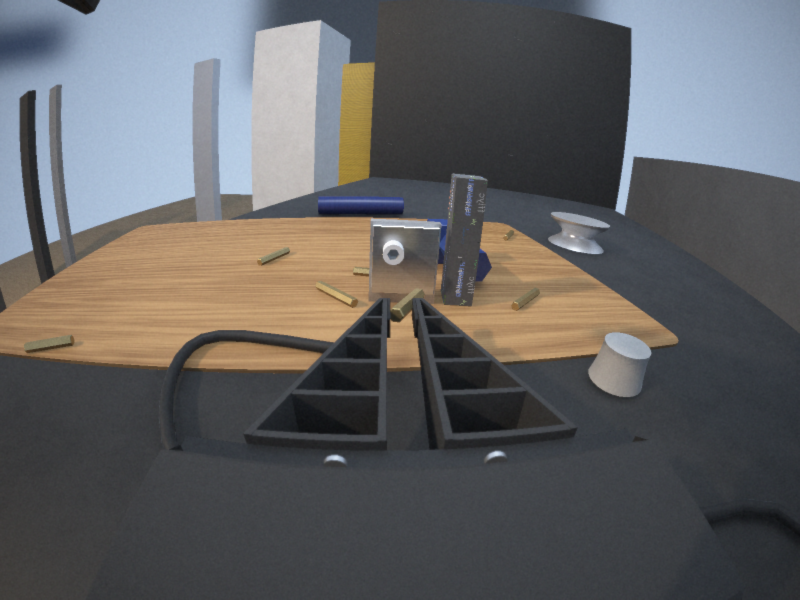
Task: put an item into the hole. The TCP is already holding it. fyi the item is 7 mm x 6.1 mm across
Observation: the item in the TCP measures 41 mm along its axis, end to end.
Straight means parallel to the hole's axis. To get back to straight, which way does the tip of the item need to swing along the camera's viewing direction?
Toward the camera
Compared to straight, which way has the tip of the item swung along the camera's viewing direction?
Away from the camera
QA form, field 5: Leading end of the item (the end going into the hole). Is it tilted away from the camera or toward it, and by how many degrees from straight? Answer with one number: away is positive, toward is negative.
13°
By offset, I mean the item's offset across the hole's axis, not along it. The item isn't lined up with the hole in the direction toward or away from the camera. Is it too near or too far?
Too far
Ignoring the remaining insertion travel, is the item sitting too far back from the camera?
Yes.
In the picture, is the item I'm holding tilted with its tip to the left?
No
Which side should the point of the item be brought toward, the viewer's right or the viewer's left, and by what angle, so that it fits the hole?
The viewer's left, 17°
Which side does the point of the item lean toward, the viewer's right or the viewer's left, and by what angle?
The viewer's right, 17°
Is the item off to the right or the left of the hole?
It's off to the right.
